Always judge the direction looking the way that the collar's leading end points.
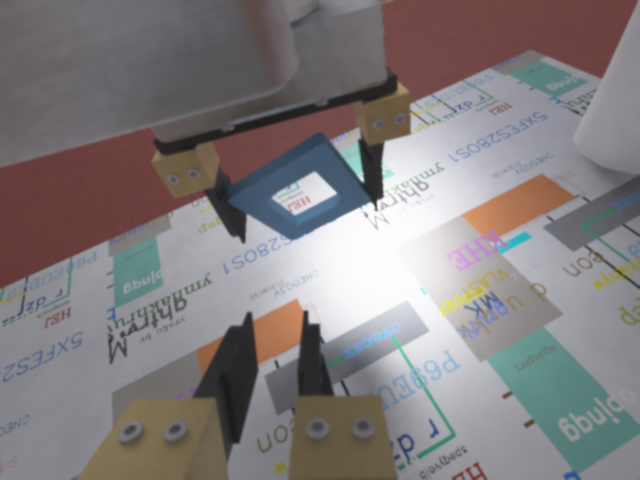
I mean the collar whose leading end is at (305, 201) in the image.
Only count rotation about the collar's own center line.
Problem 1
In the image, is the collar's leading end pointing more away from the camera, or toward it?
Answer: Toward
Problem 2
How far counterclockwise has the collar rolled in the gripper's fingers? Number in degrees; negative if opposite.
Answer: -21
